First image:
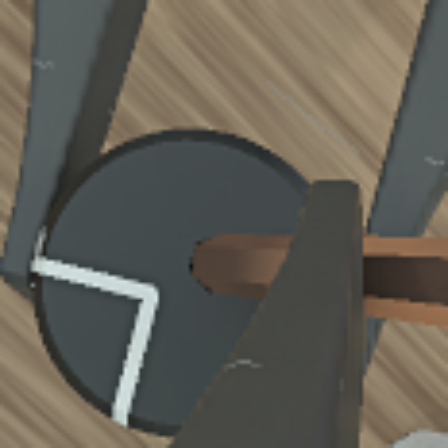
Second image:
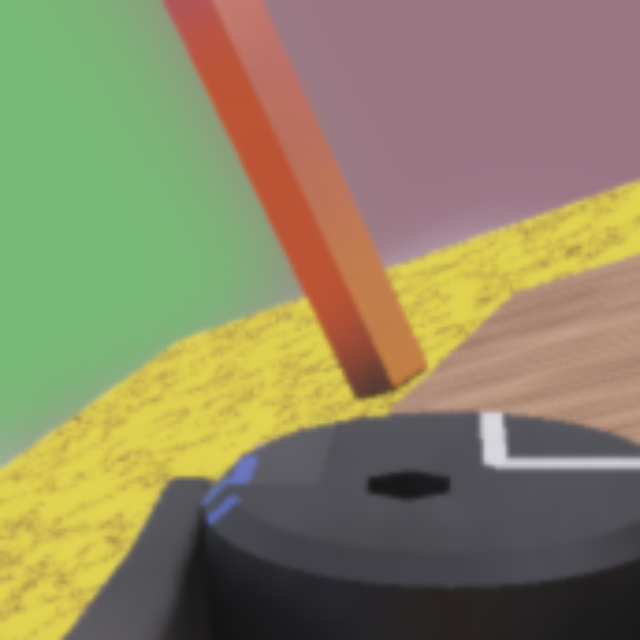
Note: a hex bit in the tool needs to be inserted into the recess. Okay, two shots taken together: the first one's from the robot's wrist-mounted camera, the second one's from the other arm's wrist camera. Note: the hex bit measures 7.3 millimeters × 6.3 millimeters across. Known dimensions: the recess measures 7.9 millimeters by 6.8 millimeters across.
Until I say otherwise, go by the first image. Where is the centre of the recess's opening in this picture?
[217, 263]

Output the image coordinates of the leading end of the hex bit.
[217, 263]

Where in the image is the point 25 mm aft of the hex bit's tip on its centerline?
[277, 268]

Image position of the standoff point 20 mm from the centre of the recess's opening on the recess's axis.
[192, 255]

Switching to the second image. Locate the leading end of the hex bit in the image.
[391, 381]

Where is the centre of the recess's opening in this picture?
[408, 484]

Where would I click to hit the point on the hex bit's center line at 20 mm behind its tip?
[279, 144]

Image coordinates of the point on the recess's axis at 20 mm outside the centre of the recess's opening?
[406, 236]

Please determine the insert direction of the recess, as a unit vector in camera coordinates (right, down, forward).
[0.00, 0.94, 0.34]

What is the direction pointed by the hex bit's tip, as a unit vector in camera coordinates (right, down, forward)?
[0.40, 0.85, 0.35]

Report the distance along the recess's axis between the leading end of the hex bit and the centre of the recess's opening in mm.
9 mm

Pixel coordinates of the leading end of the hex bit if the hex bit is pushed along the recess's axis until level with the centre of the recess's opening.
[393, 484]

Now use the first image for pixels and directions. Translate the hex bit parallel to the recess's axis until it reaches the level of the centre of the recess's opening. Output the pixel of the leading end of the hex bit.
[227, 266]

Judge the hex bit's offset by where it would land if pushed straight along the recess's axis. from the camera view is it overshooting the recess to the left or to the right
to the right

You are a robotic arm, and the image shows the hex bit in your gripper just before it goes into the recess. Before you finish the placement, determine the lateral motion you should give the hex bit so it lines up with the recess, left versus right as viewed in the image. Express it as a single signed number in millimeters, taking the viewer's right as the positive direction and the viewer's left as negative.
-1 mm

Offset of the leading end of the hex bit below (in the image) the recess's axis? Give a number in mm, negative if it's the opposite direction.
0

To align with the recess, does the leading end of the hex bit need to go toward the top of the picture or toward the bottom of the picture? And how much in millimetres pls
0 mm

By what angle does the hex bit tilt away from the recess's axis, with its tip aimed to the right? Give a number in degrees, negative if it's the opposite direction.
-23

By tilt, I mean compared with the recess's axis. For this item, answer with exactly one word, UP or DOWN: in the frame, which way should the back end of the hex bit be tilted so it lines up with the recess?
UP

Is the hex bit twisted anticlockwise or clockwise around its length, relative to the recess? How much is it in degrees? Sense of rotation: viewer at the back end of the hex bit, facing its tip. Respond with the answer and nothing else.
anticlockwise, 9°

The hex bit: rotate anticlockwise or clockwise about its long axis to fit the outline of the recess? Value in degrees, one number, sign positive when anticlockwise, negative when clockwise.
-9
